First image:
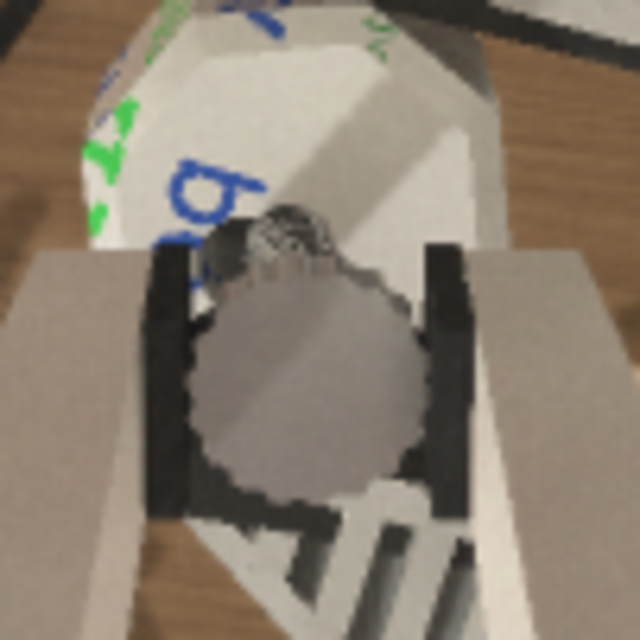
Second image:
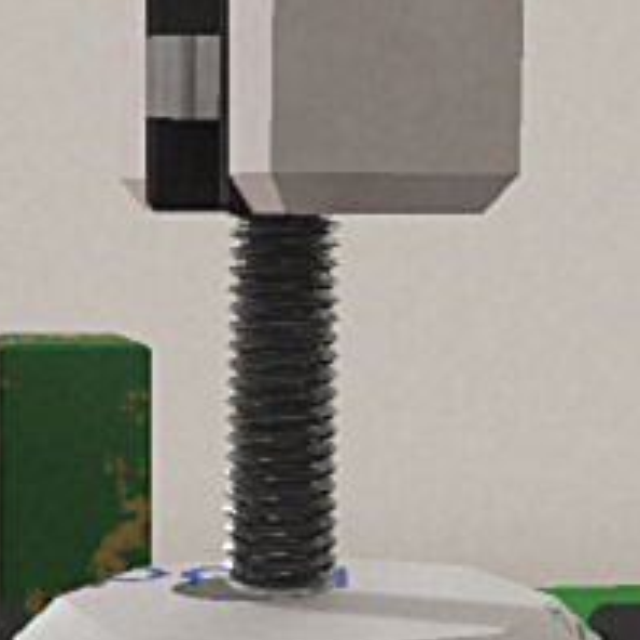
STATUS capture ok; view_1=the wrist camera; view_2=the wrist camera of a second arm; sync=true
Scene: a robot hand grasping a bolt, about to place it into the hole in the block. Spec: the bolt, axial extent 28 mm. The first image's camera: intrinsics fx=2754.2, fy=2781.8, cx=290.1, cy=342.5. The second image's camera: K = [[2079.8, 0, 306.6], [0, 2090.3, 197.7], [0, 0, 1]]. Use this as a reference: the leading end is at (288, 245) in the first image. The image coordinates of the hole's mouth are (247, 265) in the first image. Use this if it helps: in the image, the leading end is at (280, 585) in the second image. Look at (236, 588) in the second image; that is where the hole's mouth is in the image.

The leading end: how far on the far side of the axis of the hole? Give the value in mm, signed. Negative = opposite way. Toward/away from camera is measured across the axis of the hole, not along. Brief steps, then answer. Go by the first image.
The first image: leading end at (288, 245), hole at (247, 265)
The second image: leading end at (280, 585), hole at (236, 588)
Let g be the gap along the axis, d the offset away from the first image's camera, and s the offset to the right in the first image
s ≈ 2.7 mm
In the first image it looks -1.6 mm out along the axis: 0.3 g + 0.95 d - 0.02 s = -1.6
In the second image it looks 0.1 mm out along the axis: 0.98 g - 0.04 d - 0.18 s = 0.1
Solving: g = 0.5 mm, d = -1.8 mm
Final answer: -1.8

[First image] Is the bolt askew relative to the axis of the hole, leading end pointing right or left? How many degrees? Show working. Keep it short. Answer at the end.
Leading end at (288, 245)
20 mm back along its center line: (302, 343)
If it were straight, that would be at (286, 342)
The difference has a component of 16.4 px right
At about 16.52 px/mm, that's 16.4 / 16.52 = 1.0 mm
Its tail end leans asin(1.0 / 20) = 3° that way, so its leading end points left
Final answer: left, 3 degrees

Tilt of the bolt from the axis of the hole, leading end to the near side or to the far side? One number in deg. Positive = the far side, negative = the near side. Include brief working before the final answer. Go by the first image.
If it were straight, the bolt would be seen about 17° from end-on
It's seen about 17° from end-on
Its tail end leans 17 - 17 = 0°
Final answer: 0
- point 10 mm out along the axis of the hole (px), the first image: (243, 312)
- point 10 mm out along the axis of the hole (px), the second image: (236, 399)
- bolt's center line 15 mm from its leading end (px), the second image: (283, 296)
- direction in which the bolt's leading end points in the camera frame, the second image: [-0.01, 1.00, 0.05]
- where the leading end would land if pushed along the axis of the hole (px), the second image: (280, 596)
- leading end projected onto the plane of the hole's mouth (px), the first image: (288, 242)
